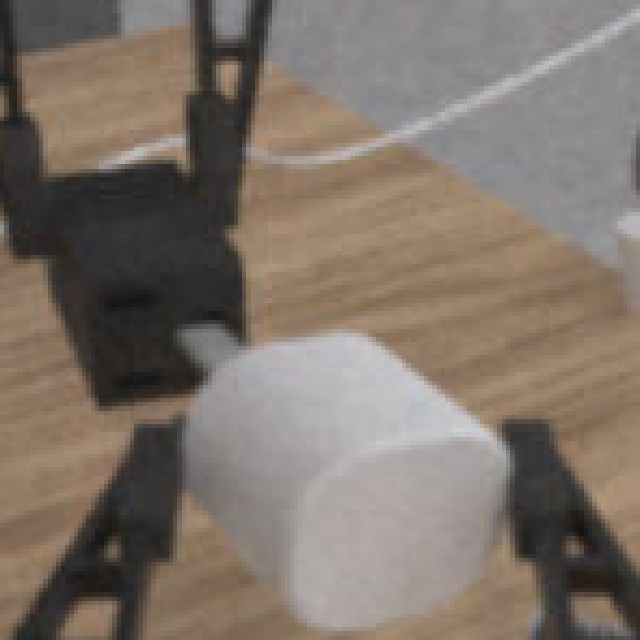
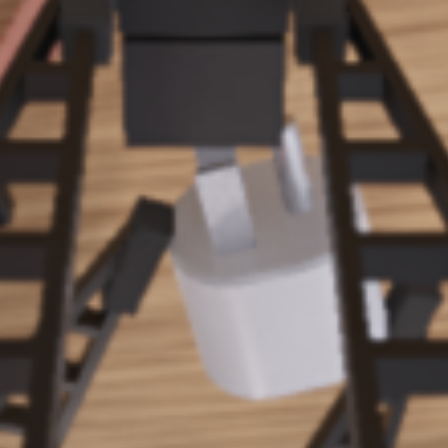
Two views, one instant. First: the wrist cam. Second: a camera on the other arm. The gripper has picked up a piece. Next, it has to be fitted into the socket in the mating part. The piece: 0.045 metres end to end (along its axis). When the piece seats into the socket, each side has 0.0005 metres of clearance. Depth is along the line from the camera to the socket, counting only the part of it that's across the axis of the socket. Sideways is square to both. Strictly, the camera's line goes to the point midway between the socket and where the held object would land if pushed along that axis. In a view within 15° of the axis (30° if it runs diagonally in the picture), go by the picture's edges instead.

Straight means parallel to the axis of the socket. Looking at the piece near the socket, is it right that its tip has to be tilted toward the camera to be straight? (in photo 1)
No

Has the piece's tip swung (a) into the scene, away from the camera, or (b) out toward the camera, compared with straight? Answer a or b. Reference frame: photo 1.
b

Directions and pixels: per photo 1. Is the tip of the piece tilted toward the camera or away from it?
toward

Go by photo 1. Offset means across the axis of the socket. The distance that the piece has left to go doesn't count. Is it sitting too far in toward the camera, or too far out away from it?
Too far out away from it

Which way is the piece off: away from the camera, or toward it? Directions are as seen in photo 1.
away

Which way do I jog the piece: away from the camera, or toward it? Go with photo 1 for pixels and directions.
toward

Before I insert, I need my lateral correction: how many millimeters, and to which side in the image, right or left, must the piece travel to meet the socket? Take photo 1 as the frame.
4.6 mm, left

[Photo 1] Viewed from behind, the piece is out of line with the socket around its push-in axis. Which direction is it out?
Clockwise

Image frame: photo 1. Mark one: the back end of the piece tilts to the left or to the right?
right

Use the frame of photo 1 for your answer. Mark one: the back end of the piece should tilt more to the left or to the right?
left

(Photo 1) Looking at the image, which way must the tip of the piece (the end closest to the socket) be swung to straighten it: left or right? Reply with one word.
right
